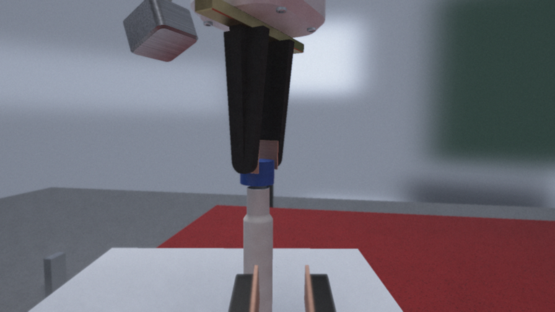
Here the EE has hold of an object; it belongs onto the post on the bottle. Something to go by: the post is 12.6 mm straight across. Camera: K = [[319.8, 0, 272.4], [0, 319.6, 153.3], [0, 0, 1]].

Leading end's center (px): (257, 183)
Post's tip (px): (258, 187)
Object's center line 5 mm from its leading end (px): (257, 174)
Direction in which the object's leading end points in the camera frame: [-0.01, 1.00, 0.08]
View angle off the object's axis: 80°
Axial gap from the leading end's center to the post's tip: 1.6 mm
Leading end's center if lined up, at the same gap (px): (258, 184)
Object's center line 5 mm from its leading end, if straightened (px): (257, 174)
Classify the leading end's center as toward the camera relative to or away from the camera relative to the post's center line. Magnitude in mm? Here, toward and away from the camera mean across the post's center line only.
Unclear from this view: probably between 3.0 mm toward and 10.0 mm away. A closer look or another angle would help.
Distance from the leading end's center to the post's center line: 3.7 mm
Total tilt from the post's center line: 0°
